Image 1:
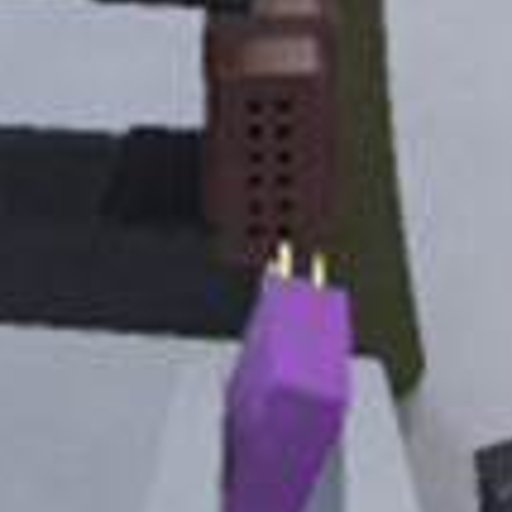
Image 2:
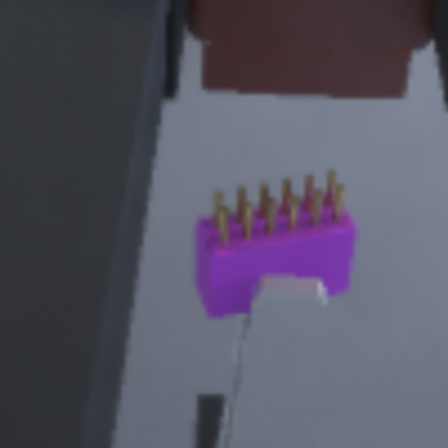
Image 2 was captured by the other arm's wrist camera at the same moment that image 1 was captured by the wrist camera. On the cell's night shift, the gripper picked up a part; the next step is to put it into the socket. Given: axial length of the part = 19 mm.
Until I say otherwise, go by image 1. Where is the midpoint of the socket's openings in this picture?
(269, 171)

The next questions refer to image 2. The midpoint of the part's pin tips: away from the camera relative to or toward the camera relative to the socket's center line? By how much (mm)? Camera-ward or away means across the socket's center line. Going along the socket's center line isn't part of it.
away, 0.5 mm

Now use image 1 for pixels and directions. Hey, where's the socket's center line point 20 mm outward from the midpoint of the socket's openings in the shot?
(267, 304)

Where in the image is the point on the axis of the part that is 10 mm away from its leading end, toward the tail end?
(274, 398)

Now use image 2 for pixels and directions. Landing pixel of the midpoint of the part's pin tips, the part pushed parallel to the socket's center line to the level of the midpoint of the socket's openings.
(291, 64)

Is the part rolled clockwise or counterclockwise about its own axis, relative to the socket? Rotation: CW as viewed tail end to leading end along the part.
clockwise

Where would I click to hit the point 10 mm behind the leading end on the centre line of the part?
(274, 244)

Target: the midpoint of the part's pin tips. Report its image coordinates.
(279, 190)

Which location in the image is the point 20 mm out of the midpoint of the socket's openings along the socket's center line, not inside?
(291, 192)

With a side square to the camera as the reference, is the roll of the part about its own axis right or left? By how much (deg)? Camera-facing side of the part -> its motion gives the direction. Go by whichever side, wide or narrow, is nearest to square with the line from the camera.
right, 22 degrees

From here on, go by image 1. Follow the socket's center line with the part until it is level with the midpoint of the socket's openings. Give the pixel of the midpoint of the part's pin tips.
(275, 182)

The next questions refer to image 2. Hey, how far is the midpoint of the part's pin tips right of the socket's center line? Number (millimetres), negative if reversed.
-1.2

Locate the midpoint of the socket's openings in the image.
(303, 68)

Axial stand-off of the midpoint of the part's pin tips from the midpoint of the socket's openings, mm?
20.4 mm

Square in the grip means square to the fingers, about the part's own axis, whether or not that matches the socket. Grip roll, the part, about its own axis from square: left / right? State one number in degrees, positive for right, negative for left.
+19

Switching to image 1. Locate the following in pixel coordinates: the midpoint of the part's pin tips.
(274, 319)

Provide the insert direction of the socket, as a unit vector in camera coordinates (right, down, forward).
[0.00, -0.34, 0.94]
